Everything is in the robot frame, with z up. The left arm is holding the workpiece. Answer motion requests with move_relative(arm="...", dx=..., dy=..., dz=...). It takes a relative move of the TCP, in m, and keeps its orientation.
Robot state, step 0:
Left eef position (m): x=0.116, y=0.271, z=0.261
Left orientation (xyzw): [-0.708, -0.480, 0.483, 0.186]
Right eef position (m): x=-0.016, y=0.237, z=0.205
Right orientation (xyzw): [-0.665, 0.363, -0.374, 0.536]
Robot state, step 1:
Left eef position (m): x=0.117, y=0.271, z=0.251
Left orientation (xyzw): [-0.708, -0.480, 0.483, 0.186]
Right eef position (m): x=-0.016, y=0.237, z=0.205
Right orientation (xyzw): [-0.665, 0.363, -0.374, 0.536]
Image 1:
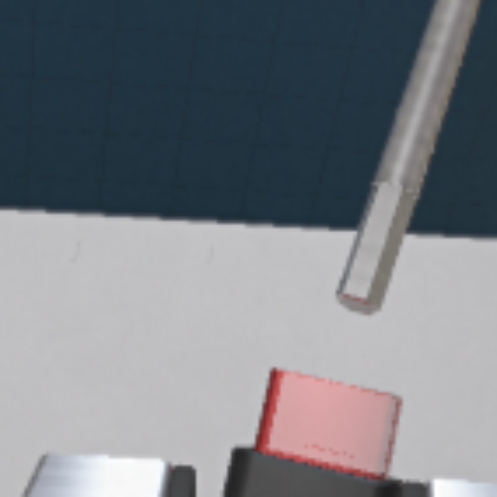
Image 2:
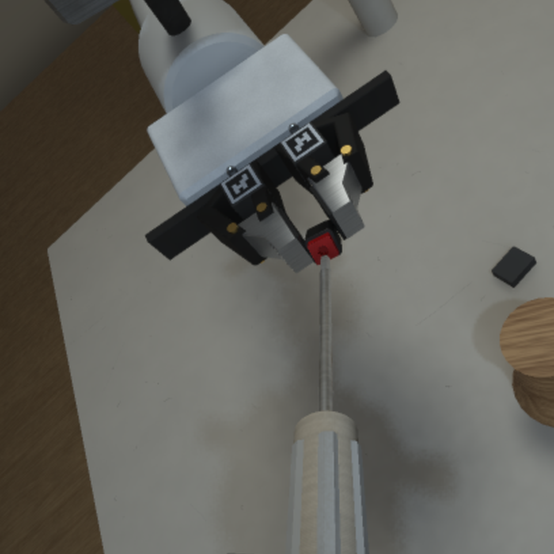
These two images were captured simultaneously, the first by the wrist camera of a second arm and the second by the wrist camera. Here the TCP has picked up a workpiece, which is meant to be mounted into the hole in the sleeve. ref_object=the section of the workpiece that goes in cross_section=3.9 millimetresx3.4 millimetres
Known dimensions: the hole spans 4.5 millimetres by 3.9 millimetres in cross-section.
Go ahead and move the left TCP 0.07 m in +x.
move_relative(arm="left", dx=0.070, dy=0.000, dz=0.000)
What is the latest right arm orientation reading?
[-0.665, 0.363, -0.374, 0.536]
